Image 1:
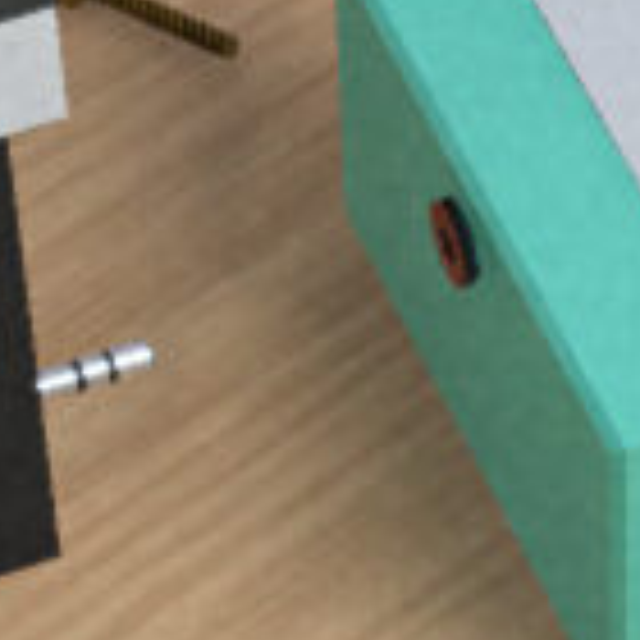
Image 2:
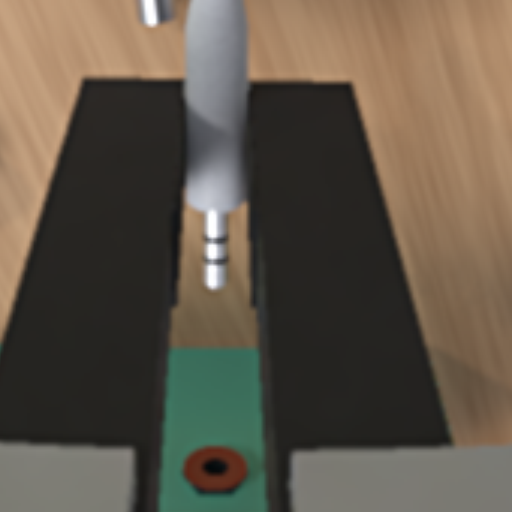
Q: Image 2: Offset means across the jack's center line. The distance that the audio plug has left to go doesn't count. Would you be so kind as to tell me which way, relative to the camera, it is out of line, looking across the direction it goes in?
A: Away from the camera
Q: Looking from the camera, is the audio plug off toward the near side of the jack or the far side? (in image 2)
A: Far side
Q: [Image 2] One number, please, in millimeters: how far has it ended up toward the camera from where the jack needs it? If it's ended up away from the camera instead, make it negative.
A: -3 mm
